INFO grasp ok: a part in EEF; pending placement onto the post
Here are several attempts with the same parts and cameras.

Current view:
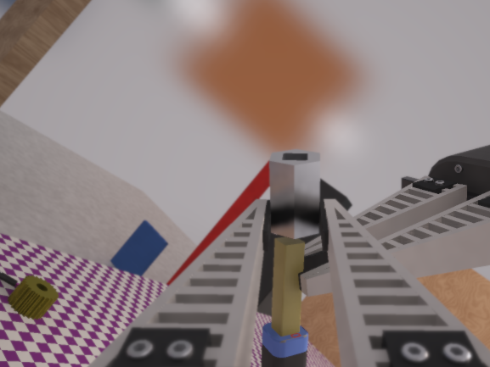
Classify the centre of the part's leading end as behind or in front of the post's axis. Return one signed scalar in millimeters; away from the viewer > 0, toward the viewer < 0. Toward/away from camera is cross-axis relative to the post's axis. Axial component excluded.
3.0

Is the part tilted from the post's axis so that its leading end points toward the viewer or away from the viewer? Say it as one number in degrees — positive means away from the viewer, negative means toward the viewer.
9
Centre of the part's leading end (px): [295, 227]
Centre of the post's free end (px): [289, 240]

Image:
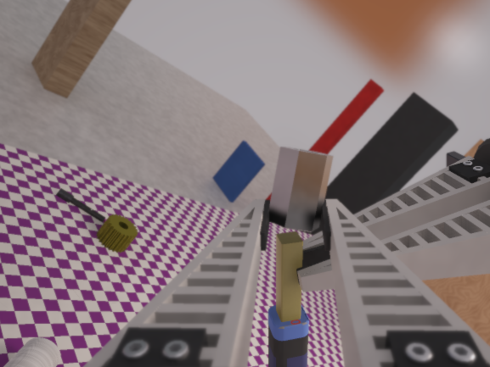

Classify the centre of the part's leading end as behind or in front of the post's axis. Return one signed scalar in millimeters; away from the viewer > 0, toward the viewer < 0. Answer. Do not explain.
-3.0

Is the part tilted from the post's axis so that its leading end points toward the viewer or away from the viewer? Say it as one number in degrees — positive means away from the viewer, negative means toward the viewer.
-16
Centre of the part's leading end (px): [293, 224]
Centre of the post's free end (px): [289, 237]

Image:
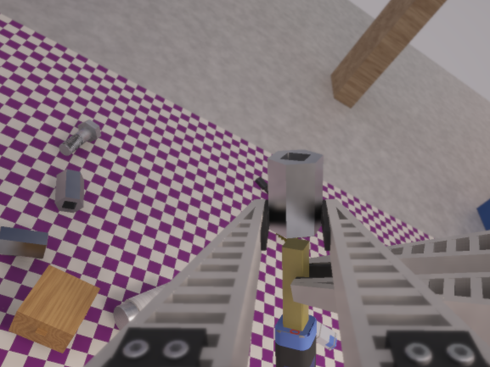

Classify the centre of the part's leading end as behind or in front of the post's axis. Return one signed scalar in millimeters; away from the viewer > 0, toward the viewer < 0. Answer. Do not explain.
-0.1

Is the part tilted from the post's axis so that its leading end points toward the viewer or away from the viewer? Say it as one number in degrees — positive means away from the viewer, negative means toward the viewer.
0
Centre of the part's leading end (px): [295, 227]
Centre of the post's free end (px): [295, 243]

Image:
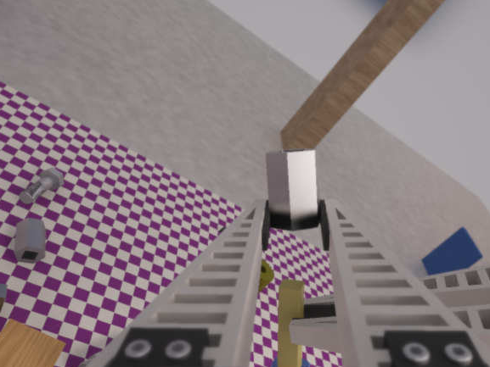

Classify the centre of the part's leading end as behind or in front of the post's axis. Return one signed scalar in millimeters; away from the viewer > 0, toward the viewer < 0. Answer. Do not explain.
1.4

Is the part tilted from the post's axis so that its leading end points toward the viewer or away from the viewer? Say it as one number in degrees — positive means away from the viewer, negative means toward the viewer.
-5
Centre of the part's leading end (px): [296, 225]
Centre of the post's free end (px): [291, 284]

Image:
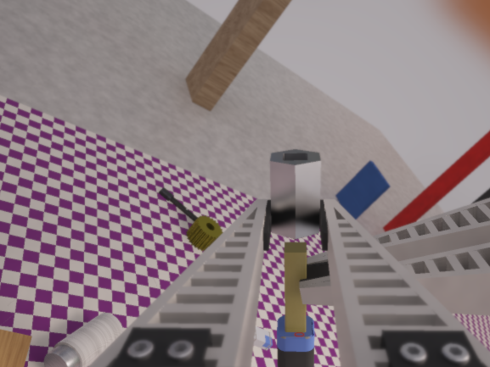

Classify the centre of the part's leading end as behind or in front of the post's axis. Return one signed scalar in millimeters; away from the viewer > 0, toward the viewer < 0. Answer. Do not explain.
0.0

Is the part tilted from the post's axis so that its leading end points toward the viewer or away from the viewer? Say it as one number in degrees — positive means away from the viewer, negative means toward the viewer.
0
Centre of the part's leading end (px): [295, 227]
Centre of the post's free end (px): [295, 247]
